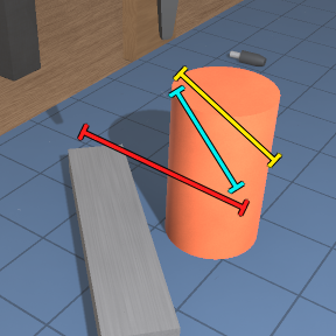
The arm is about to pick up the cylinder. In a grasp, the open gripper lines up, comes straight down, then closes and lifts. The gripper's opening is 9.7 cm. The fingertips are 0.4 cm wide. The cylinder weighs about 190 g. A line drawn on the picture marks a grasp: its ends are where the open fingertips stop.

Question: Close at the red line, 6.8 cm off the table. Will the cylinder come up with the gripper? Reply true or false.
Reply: false
